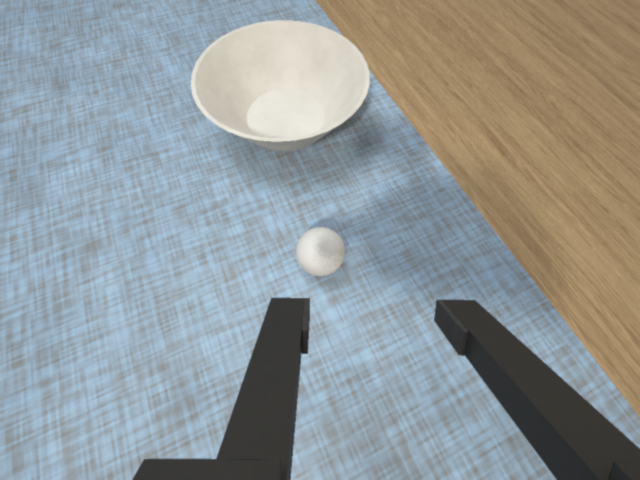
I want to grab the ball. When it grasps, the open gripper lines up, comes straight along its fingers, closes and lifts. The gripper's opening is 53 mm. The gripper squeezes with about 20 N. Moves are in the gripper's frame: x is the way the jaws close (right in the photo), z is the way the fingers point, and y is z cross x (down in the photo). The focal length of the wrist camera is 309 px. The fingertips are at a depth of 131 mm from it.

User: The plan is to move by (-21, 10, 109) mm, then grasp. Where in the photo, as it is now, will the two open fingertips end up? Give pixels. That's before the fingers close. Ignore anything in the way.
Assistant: (286, 253) and (355, 254)

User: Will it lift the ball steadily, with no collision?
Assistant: Yes.
